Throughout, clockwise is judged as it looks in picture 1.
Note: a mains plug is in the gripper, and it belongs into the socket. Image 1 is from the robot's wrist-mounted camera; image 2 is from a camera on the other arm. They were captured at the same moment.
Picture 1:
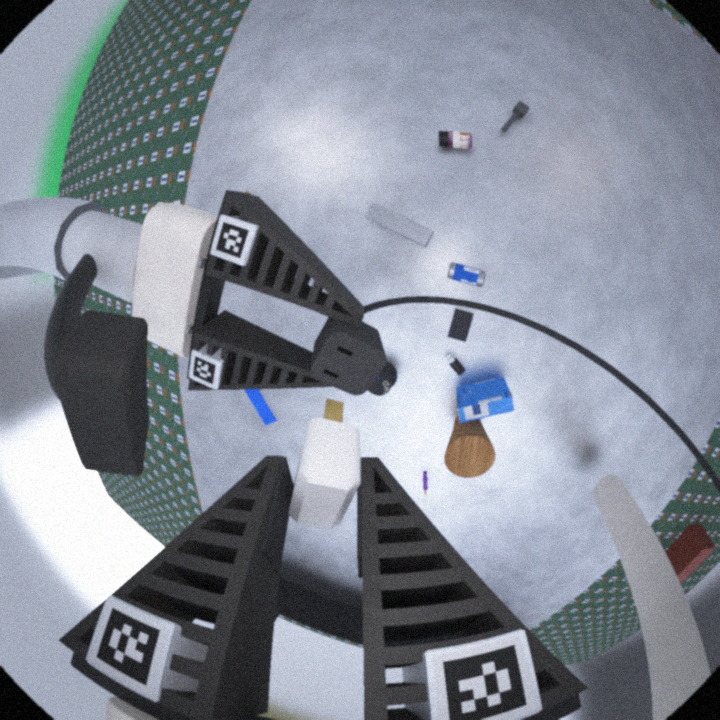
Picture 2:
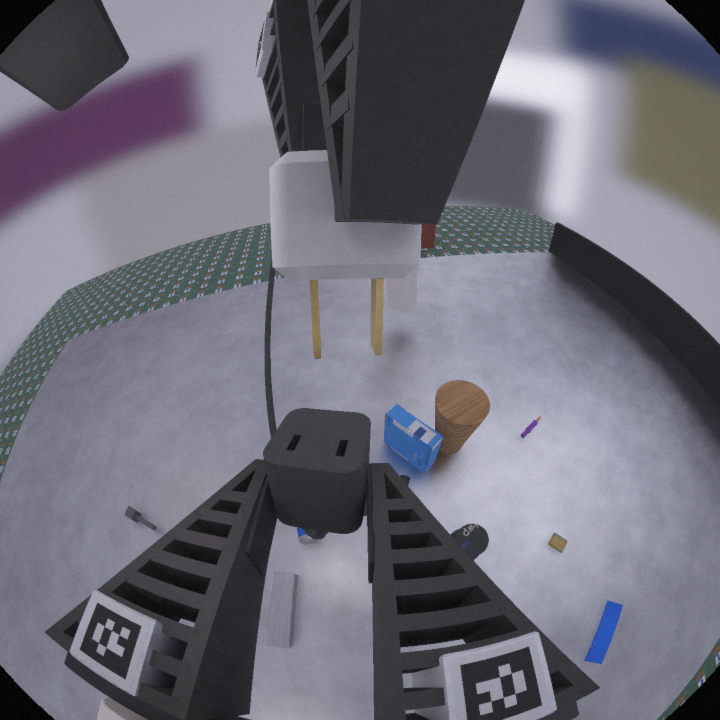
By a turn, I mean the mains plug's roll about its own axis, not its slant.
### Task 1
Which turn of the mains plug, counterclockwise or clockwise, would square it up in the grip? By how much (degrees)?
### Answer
counterclockwise, 17°
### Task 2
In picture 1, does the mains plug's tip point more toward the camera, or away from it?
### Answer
away
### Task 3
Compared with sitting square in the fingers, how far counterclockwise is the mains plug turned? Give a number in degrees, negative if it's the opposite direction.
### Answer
-17
